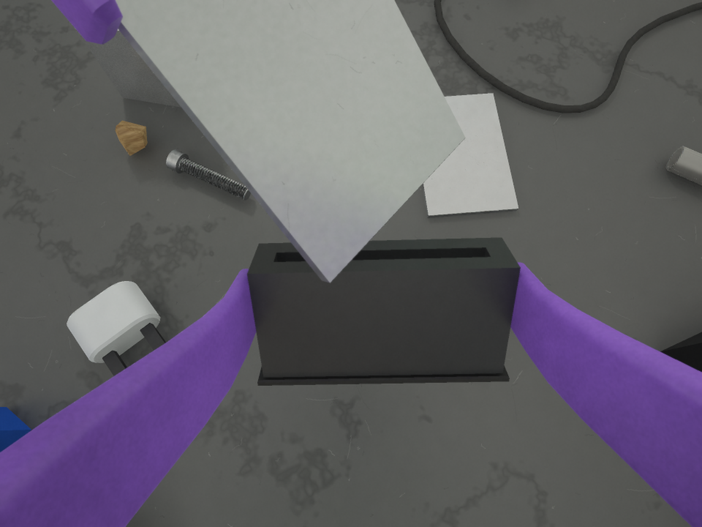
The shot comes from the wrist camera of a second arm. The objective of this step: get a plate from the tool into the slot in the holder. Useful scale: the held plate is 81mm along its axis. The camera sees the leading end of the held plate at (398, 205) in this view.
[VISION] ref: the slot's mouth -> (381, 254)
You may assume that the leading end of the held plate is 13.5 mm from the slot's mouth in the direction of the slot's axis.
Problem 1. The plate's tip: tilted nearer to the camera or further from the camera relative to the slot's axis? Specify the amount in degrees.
further, 5°

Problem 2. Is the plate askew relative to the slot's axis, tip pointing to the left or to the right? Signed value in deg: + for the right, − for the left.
+31

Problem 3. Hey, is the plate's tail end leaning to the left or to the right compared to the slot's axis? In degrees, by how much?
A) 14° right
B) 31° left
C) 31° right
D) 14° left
B

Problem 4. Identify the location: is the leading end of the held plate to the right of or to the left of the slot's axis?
right

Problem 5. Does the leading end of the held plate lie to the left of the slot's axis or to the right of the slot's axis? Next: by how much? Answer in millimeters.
right, 4 mm

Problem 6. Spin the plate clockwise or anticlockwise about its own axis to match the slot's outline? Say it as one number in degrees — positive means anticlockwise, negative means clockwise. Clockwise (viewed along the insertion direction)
-40

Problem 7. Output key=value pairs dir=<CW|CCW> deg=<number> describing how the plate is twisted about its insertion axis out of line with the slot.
dir=CCW deg=40
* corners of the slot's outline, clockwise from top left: (276, 252), (485, 247), (490, 257), (273, 262)
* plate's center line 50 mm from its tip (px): (271, 7)
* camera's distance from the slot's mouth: 12.1 cm
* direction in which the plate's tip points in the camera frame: [0.54, 0.71, 0.44]
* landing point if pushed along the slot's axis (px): (397, 254)
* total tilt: 31°
